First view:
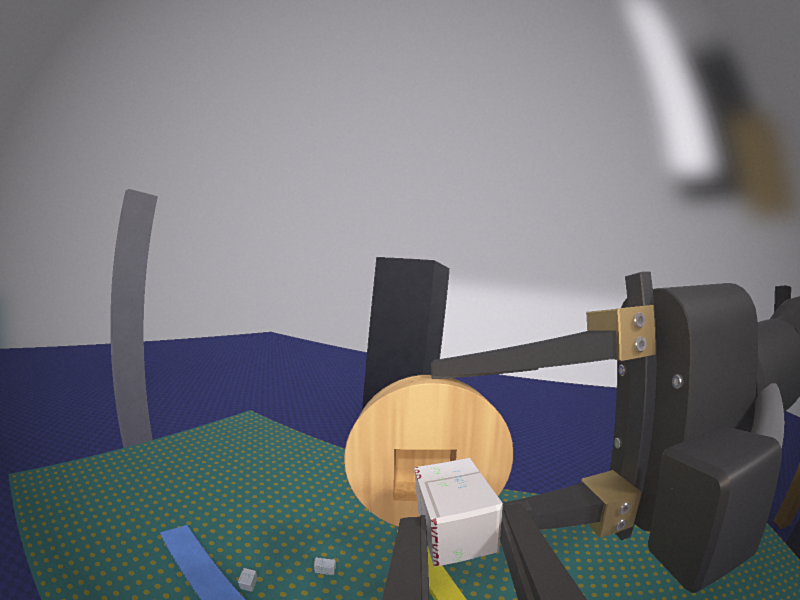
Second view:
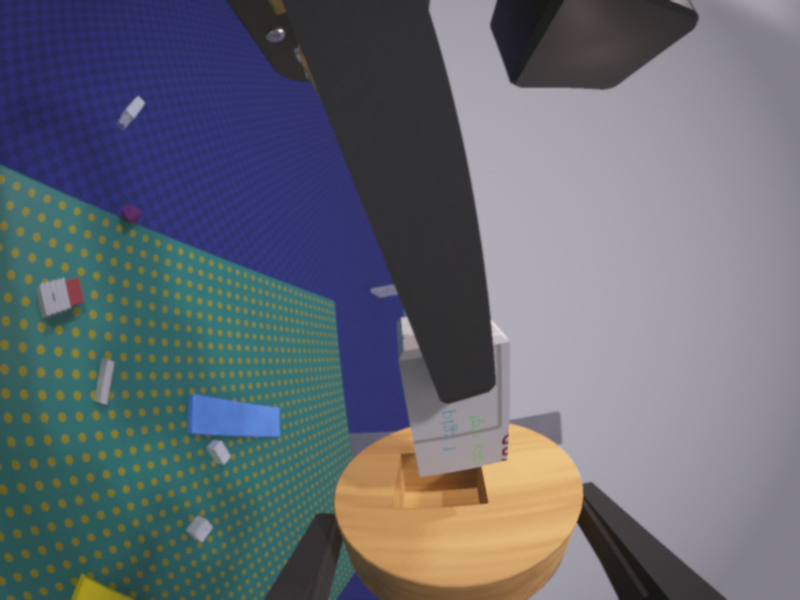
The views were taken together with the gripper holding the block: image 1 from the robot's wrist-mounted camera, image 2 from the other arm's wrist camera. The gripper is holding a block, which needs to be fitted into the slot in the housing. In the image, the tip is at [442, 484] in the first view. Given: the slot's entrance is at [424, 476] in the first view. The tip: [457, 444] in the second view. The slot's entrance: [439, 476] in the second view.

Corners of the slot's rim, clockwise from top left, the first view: [394, 449], [456, 449], [452, 500], [393, 500]
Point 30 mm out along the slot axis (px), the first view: [429, 534]
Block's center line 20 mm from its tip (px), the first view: [463, 528]
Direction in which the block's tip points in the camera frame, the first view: [-0.10, 0.04, 0.99]
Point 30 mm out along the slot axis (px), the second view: [431, 347]
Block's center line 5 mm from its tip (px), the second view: [455, 424]
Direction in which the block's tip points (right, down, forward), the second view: [0.16, 0.95, 0.27]
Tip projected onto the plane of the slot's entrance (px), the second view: [457, 489]
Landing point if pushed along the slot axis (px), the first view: [439, 466]
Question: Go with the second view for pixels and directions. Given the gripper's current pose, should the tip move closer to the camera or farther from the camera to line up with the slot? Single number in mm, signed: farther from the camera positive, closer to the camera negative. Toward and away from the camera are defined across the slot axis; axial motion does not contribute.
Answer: 4.3
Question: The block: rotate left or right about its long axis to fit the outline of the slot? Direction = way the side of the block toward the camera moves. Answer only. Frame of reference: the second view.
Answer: Left
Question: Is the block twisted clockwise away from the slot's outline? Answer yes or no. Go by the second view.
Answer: No
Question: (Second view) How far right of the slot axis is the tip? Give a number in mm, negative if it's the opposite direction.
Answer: 3.7
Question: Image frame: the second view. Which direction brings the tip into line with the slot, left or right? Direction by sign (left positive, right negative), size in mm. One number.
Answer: 3.7
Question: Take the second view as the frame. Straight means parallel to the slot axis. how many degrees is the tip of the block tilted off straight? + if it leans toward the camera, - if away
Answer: -7.9°
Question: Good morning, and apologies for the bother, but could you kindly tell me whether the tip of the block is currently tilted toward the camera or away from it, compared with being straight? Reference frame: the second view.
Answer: Away
